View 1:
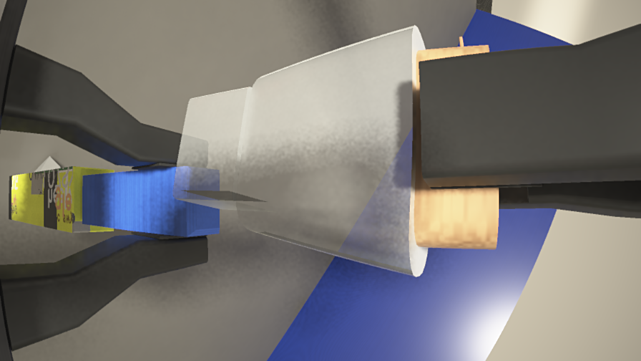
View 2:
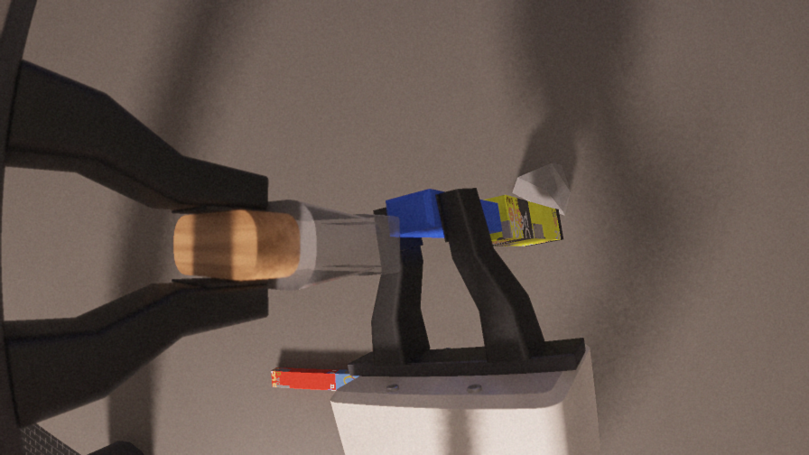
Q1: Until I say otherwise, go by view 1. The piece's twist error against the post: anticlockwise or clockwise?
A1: The twist error is clockwise.
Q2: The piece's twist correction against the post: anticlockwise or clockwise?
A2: The twist correction is anticlockwise.
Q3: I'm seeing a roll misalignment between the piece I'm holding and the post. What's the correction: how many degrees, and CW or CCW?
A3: 9° CCW
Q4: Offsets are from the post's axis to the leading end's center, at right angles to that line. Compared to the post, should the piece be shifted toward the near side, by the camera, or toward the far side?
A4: Toward the far side, 9 mm.
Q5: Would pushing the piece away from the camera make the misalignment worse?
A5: No
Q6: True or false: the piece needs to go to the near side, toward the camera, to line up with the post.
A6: False
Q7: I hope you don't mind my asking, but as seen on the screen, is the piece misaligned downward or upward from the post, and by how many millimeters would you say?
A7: Upward, 12 mm
